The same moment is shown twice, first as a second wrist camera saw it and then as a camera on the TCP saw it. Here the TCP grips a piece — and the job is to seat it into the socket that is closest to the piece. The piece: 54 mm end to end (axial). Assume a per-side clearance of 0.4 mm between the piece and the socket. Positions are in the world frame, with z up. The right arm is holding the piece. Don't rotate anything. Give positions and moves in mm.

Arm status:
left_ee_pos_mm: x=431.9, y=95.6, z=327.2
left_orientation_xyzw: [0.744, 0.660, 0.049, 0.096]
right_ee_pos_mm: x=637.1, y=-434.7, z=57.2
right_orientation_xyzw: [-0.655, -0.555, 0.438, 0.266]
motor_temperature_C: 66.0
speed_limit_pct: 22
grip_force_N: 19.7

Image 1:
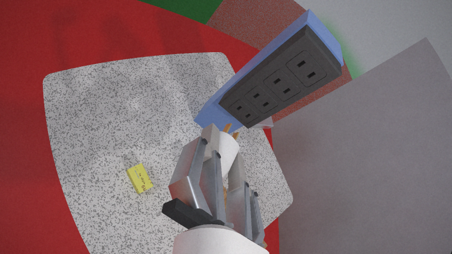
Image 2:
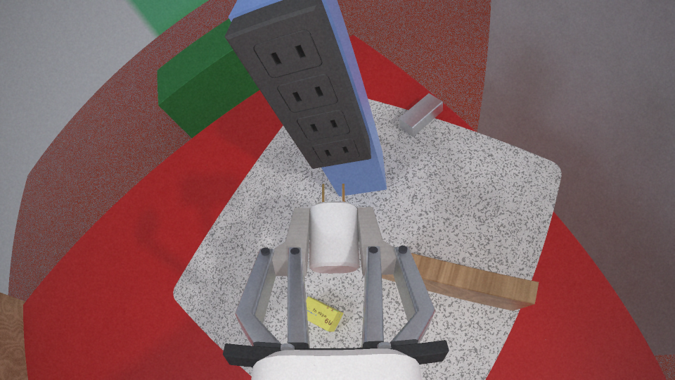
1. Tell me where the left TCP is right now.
x=431.9, y=95.6, z=327.2

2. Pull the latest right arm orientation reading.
[-0.655, -0.555, 0.438, 0.266]
